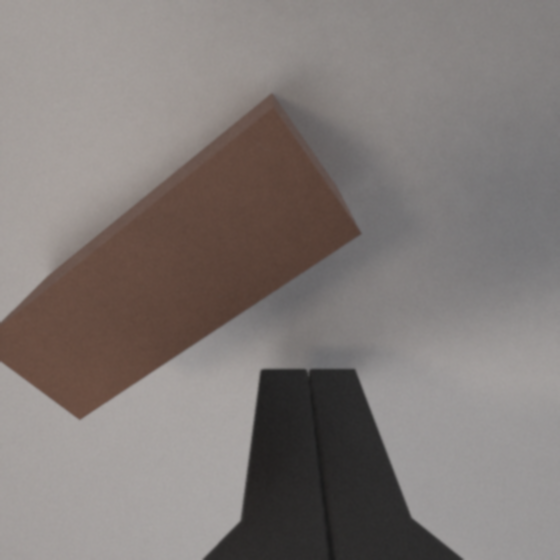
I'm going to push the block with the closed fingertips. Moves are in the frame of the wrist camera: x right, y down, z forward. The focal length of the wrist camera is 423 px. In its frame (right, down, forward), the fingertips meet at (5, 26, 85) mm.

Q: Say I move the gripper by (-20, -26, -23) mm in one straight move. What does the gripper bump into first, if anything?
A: The block

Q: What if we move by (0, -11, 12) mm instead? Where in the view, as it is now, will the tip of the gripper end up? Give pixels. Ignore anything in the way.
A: (302, 345)
